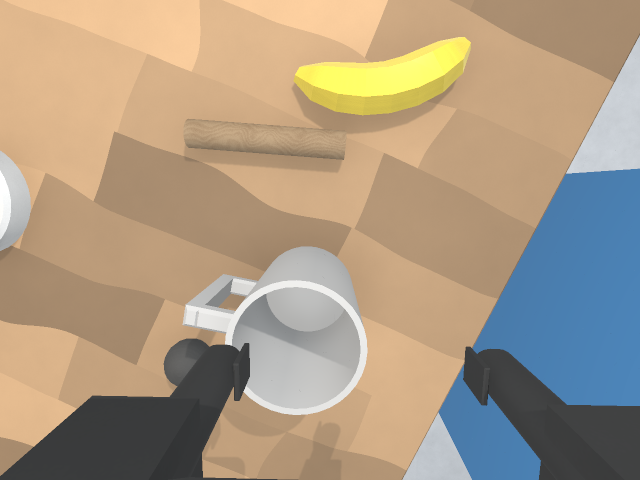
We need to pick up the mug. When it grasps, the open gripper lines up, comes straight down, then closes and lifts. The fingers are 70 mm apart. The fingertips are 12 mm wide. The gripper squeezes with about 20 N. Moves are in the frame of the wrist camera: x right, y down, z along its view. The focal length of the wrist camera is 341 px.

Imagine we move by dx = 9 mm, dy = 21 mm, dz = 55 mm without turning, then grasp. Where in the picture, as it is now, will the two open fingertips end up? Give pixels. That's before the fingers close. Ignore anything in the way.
(291, 362) and (435, 364)

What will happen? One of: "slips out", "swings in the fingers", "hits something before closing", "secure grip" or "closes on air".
closes on air

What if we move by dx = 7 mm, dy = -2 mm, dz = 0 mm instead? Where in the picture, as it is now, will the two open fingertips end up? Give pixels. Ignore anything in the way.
(269, 354) and (483, 357)

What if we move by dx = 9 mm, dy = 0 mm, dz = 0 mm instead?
(278, 359) and (492, 362)

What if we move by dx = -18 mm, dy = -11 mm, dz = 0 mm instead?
(195, 326) and (408, 329)

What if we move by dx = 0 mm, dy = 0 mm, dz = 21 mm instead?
(261, 340) and (440, 343)
